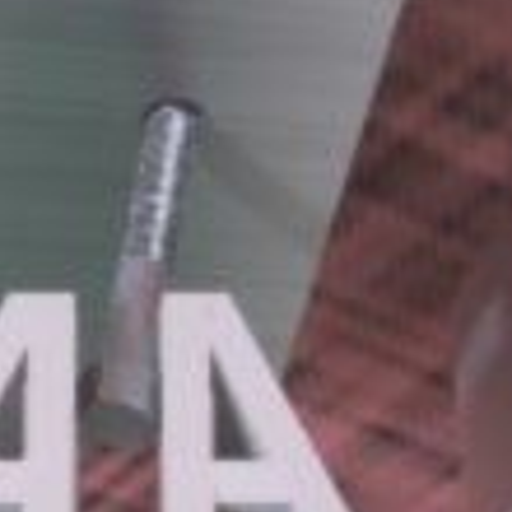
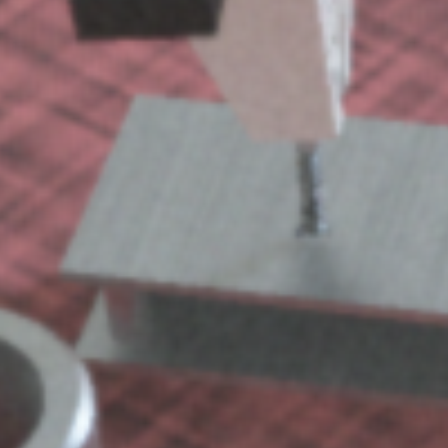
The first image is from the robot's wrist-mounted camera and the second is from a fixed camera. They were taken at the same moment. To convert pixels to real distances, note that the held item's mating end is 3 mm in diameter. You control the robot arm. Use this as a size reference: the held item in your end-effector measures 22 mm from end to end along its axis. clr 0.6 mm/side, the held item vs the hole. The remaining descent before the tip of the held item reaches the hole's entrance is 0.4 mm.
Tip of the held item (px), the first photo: (173, 124)
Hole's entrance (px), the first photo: (173, 123)
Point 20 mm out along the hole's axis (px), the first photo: (177, 398)
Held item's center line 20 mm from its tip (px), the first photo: (119, 399)
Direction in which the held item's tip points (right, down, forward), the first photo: [0.16, -0.82, 0.55]
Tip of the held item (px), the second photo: (314, 230)
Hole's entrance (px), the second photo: (312, 232)
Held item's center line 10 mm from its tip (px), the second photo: (308, 156)
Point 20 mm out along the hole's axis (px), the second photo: (298, 99)
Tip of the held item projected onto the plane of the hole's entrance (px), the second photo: (314, 232)
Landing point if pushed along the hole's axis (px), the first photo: (173, 120)
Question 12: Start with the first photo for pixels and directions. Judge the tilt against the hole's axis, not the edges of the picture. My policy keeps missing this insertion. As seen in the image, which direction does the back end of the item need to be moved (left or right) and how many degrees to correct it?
Right, 9 degrees
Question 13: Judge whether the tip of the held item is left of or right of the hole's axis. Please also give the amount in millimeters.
0.0 mm
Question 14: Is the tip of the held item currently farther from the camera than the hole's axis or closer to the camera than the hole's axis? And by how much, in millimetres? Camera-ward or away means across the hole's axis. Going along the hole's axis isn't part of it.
Closer, 0.3 mm
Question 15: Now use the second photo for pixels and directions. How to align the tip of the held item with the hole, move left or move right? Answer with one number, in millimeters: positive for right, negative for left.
-0.3
